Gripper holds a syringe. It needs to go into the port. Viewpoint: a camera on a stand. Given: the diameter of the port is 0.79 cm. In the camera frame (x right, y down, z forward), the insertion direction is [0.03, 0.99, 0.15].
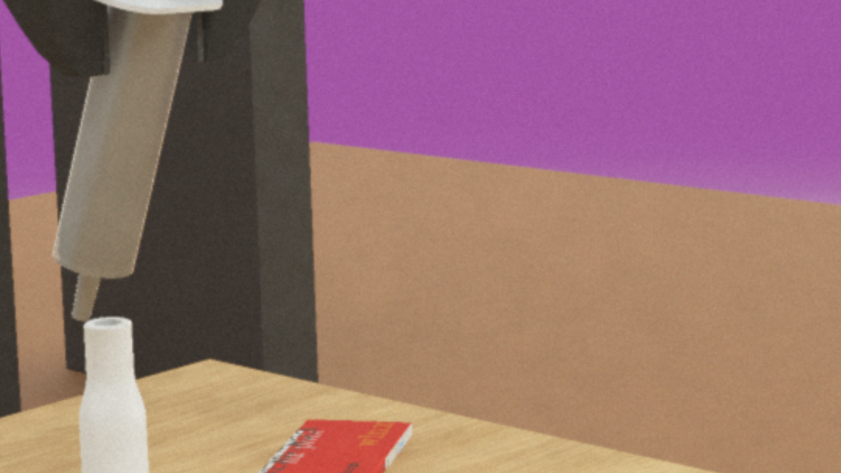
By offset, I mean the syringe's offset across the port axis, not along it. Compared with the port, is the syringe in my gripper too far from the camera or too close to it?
It's too close to the camera.
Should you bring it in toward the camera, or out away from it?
Out away from it
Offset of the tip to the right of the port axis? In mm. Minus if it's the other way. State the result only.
-7.1
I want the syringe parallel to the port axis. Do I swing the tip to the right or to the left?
right
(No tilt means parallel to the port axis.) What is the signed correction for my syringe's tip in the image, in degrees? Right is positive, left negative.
15°
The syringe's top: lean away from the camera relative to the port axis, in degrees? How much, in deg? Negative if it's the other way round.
-8
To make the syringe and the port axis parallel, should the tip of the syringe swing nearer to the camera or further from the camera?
nearer
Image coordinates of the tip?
(80, 317)
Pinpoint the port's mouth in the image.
(107, 322)
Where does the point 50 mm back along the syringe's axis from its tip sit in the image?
(119, 141)
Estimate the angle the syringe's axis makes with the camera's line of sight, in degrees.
69°
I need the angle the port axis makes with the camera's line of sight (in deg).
77°
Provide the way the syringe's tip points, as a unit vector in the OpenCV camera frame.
[-0.25, 0.94, 0.24]
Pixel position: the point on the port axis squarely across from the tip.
(106, 304)
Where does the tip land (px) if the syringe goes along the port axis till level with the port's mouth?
(81, 335)
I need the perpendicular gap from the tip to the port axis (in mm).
15.0 mm
